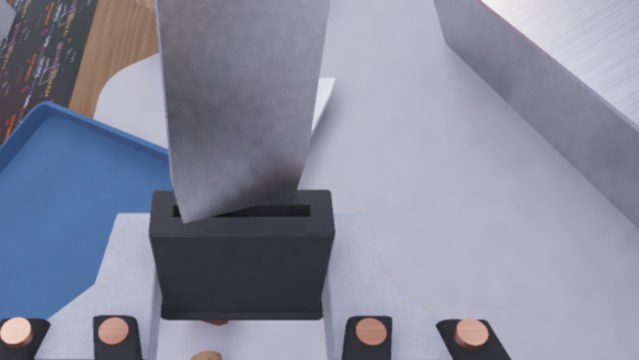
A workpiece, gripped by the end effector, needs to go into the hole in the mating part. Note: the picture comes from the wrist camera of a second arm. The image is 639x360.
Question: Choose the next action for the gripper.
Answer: Swing the workpiece's tail end 6° toward the viewer, pivoting on its tip. Turn it 20° clockwise, as seen from its tail end. Then guide it straight in.
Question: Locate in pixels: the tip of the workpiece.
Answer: (239, 208)
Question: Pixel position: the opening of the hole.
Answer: (241, 211)
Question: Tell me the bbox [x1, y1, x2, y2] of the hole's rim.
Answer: [171, 204, 311, 217]
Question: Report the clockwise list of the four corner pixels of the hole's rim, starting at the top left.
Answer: (172, 205), (310, 204), (311, 216), (171, 217)
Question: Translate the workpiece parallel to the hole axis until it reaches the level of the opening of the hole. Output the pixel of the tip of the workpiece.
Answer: (239, 211)
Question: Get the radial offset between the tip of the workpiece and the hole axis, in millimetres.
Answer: 0.3 mm
